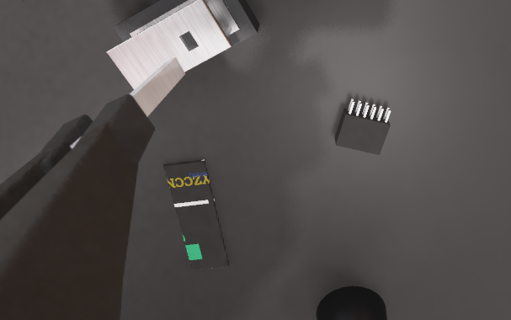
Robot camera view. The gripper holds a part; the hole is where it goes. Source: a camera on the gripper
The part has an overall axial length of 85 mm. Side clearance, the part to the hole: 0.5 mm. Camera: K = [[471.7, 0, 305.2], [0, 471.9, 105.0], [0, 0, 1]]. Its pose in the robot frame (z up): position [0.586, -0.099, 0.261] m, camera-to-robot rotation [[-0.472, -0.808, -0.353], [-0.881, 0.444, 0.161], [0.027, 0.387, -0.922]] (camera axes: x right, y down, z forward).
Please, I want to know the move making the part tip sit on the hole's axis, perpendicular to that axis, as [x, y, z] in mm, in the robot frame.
[1.1, 3.2, 0.0]
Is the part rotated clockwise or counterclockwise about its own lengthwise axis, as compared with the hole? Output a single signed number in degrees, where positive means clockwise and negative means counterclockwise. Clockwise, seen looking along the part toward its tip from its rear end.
+3
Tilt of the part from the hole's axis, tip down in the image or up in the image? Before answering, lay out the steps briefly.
Tip at (175, 67)
30 mm back along its center line: (154, 89)
If it were straight, that would be at (156, 94)
The difference has a component of 5.4 px up in the image
At about 2.65 px/mm, that's 5.4 / 2.65 = 2.0 mm
Its rear end leans asin(2.0 / 30) = 4° that way, so its tip points down in the image
So: down
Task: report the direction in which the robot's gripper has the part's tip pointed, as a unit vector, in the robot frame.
[-0.07, 0.02, -1.00]
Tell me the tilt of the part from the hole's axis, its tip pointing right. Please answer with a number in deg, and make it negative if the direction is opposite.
+1
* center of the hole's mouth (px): (189, 41)
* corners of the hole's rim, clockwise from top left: (178, 36), (189, 30), (199, 46), (188, 51)
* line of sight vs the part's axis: 20°
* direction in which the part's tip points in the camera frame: [-0.01, -0.32, 0.95]
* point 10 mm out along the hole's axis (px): (184, 46)
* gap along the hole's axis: 44.3 mm
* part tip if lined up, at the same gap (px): (167, 69)
